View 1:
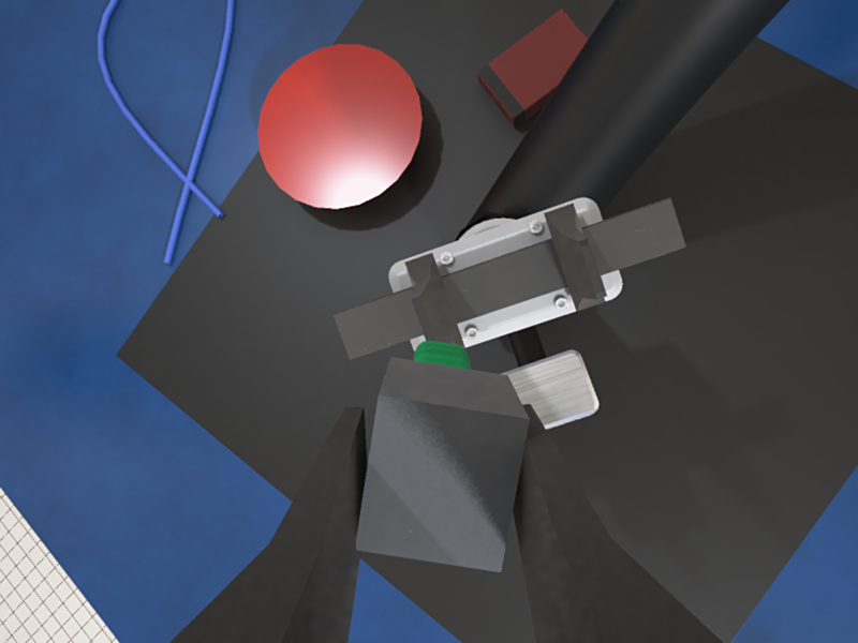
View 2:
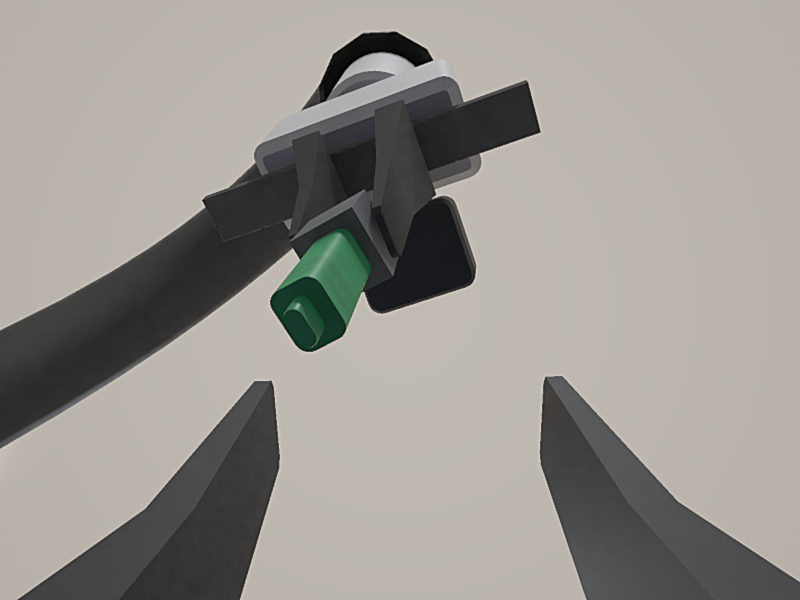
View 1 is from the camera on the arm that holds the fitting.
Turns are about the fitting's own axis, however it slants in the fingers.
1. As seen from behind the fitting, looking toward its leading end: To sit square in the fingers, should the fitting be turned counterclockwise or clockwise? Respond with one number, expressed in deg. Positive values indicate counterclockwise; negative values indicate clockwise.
10
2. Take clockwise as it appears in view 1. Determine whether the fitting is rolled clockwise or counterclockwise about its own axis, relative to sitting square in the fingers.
Clockwise
